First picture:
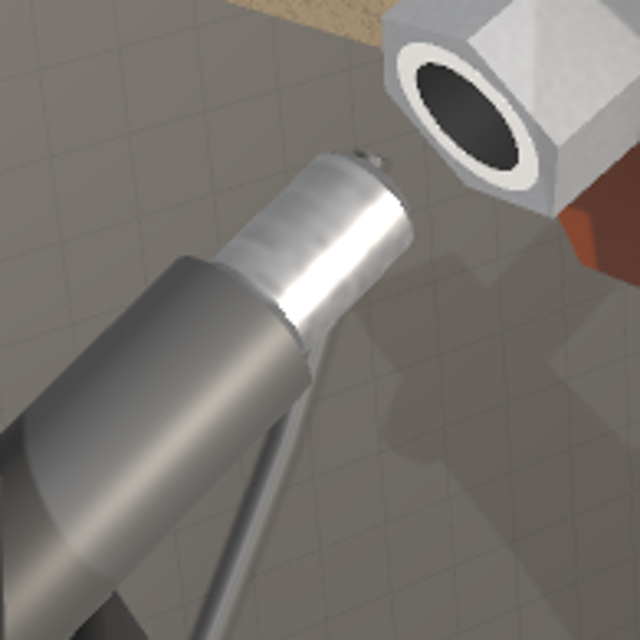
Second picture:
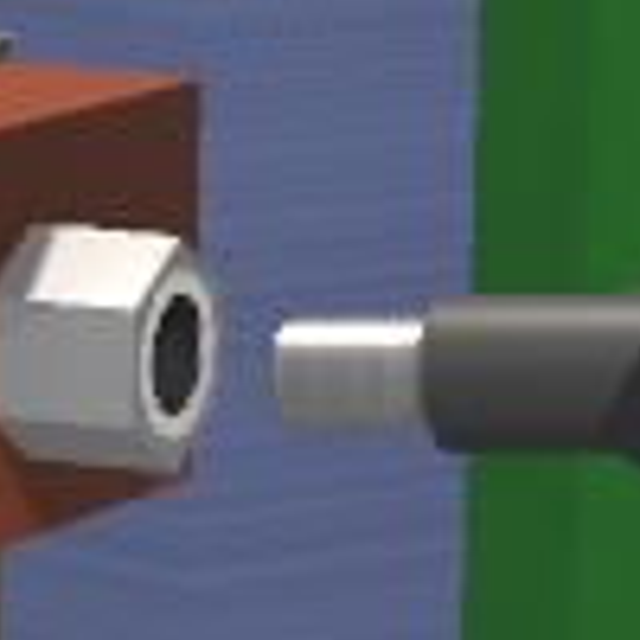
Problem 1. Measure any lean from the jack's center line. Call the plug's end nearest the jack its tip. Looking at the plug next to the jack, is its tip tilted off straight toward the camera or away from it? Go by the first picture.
Its tip is tilted off away from the camera.
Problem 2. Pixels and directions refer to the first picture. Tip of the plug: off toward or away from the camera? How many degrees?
Away, 3.5°
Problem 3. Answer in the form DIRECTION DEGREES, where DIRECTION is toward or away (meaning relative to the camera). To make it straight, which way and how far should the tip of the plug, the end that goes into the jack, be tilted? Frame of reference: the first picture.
toward 3.5
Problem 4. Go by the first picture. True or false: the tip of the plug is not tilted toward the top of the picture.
False
